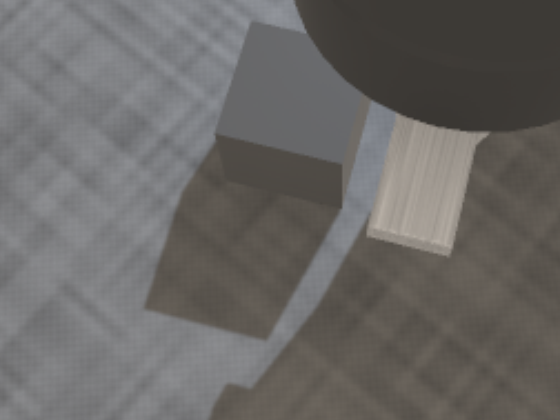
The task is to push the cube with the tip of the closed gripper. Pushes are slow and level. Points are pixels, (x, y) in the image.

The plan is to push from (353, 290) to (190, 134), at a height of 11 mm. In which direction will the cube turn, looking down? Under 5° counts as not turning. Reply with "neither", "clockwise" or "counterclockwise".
clockwise
